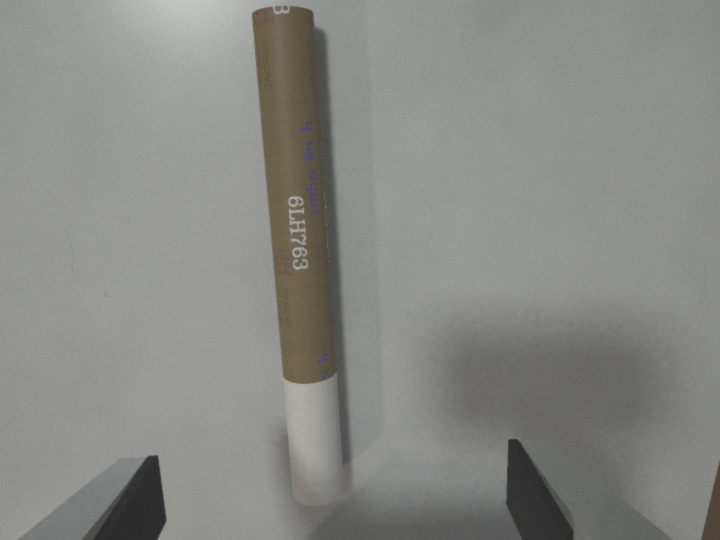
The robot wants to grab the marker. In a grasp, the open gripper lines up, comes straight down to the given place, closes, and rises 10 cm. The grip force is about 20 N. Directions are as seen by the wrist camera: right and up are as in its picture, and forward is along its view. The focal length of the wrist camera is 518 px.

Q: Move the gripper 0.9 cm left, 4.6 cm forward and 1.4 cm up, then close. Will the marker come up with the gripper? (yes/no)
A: no
